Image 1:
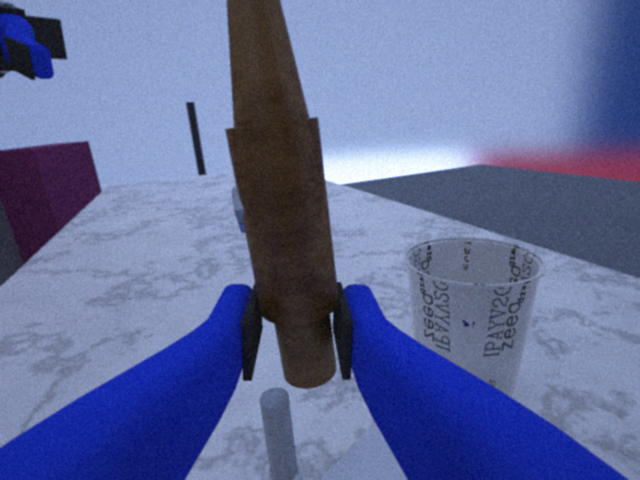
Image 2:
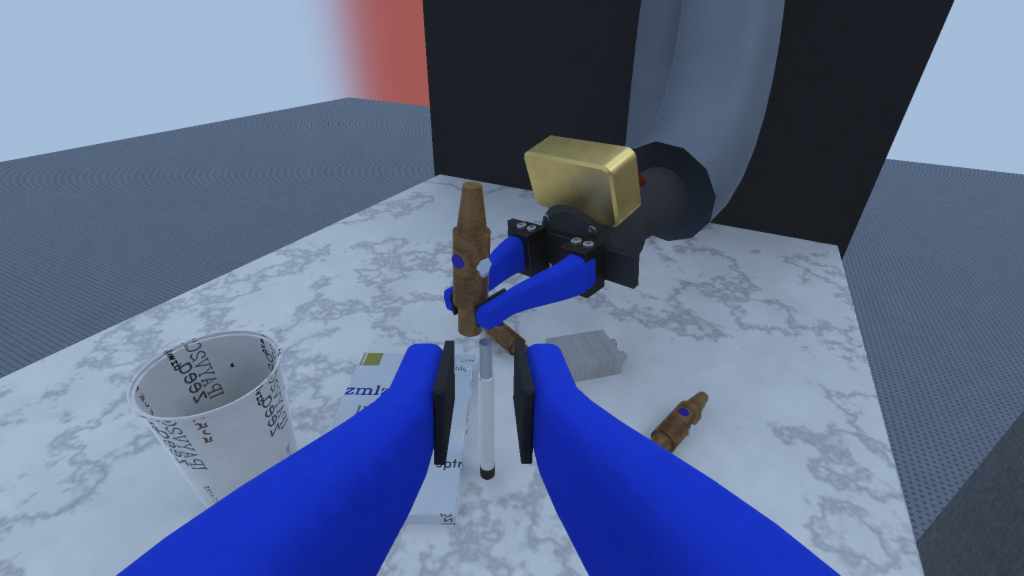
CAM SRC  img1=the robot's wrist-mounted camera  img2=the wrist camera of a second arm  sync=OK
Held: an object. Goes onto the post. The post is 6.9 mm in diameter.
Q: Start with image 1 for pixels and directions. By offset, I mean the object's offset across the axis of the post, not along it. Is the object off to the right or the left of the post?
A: It's off to the right.
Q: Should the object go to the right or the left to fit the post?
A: It should go to the left.
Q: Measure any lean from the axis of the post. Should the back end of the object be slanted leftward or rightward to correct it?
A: It should be slanted rightward.
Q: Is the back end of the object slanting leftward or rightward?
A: It slants leftward.
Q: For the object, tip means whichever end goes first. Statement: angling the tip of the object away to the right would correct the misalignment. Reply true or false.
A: false
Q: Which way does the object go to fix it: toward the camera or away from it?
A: Toward the camera, 2 mm.
